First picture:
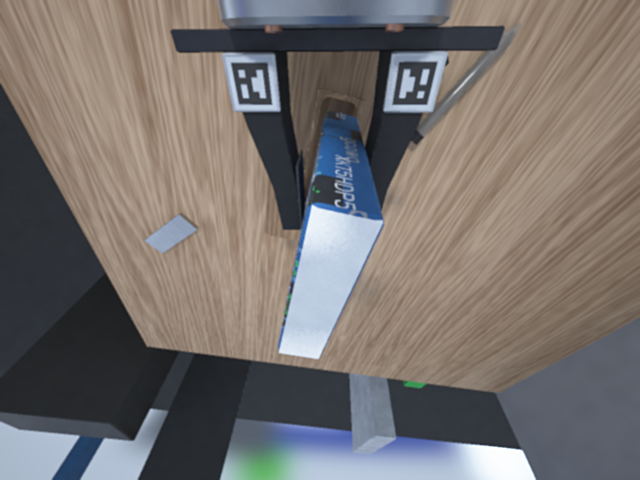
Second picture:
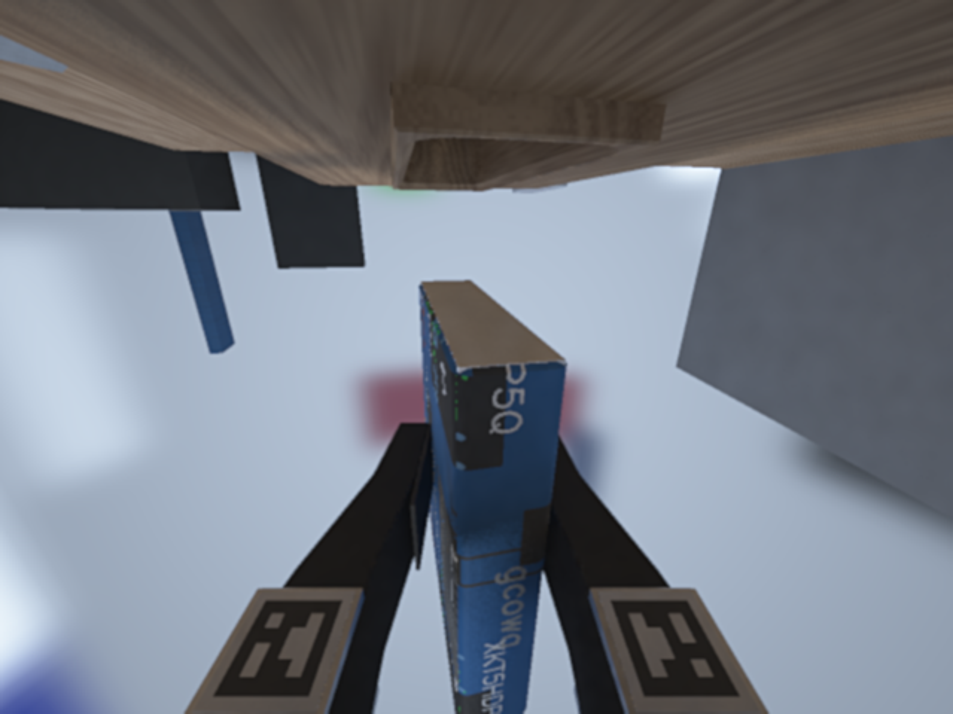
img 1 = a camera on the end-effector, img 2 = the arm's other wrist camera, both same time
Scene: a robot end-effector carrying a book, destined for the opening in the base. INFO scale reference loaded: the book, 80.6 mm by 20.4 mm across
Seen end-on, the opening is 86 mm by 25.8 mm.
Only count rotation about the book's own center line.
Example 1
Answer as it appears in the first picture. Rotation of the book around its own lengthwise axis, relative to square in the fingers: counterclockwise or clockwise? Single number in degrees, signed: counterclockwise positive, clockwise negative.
-13
